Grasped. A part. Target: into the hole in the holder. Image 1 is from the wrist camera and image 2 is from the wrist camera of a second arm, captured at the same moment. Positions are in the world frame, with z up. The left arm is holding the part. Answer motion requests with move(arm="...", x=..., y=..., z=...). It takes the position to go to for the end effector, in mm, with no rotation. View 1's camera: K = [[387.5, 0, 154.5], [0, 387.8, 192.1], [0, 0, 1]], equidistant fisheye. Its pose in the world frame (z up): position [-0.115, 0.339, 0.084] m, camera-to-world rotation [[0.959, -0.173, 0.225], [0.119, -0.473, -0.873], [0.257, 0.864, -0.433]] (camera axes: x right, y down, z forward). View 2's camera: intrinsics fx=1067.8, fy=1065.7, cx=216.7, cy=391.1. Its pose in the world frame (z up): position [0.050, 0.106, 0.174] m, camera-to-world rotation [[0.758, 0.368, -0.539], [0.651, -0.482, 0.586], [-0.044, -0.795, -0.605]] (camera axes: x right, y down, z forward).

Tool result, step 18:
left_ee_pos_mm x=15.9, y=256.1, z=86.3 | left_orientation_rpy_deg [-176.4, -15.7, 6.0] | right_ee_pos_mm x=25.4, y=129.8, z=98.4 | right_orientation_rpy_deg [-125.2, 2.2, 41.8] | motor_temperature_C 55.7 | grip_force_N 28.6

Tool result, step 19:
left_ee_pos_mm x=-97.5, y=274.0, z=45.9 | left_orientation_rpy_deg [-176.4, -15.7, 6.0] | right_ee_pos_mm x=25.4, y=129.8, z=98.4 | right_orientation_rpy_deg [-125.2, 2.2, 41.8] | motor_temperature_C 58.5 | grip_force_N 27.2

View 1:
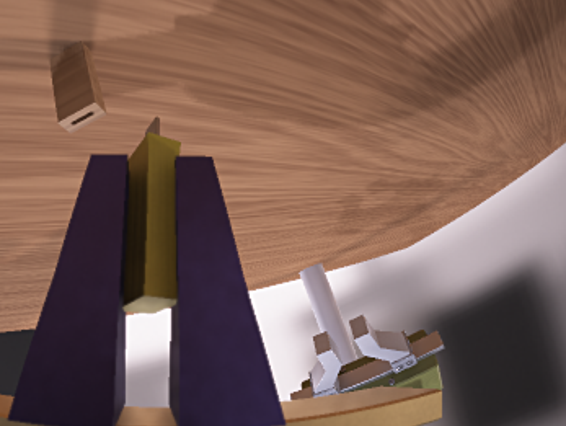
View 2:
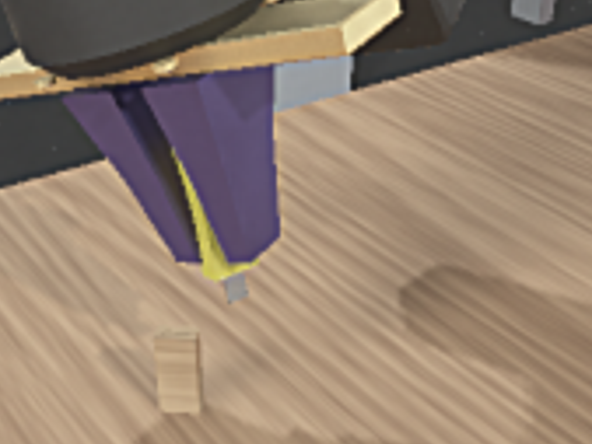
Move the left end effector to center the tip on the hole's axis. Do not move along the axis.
move(arm="left", x=-111.4, y=265.7, z=45.9)
